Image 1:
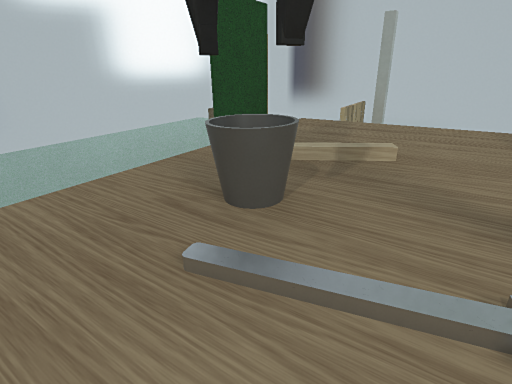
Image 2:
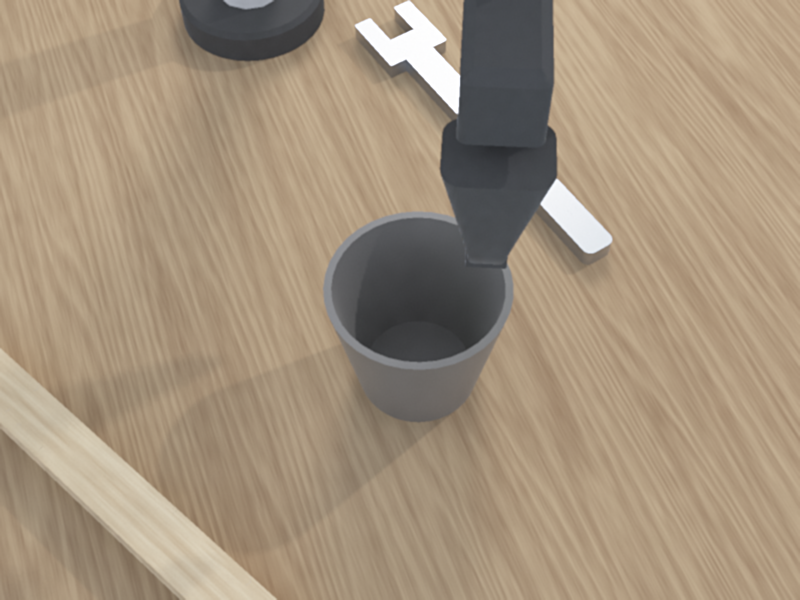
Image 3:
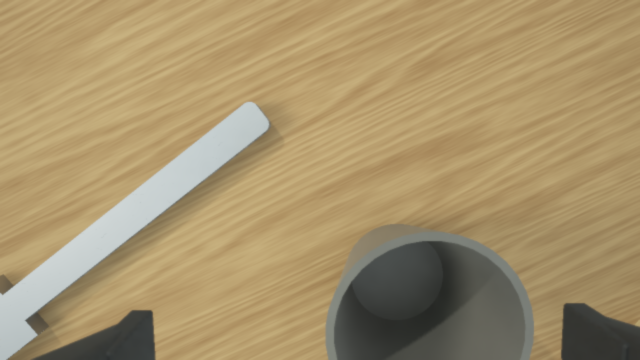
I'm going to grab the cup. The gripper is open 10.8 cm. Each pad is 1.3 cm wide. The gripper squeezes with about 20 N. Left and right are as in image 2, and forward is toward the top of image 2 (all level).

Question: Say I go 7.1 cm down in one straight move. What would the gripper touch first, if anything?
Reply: The cup
